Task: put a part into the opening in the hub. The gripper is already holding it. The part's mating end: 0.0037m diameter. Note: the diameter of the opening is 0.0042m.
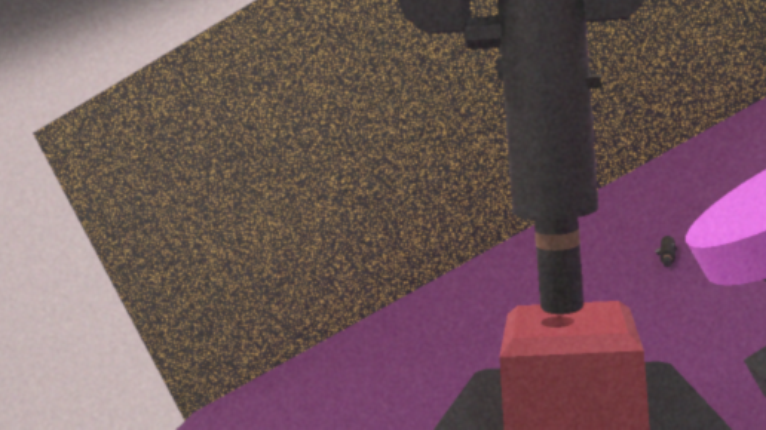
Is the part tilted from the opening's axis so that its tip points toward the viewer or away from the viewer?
Away
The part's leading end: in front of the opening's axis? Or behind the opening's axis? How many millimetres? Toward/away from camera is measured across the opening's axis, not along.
29.6 mm in front
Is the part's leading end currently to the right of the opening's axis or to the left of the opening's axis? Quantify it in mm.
0.6 mm right
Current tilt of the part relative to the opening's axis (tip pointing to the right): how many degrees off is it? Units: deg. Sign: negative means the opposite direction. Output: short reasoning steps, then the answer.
Tip at x=562, y=306
20 mm back along its center line: x=545, y=69
If it were straight, that would be at x=546, y=68
The difference has a component of 0.9 px to the left
At about 11.94 px/mm, that's 0.9 / 11.94 = 0.1 mm
Its tail end leans asin(0.1 / 20) = 0° that way
Answer: 0
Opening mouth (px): x=557, y=321
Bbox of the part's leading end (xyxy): [540, 298, 584, 315]
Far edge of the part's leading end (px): x=561, y=298
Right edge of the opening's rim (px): x=574, y=320
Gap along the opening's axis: 11.0 mm
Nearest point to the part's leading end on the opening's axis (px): x=551, y=232
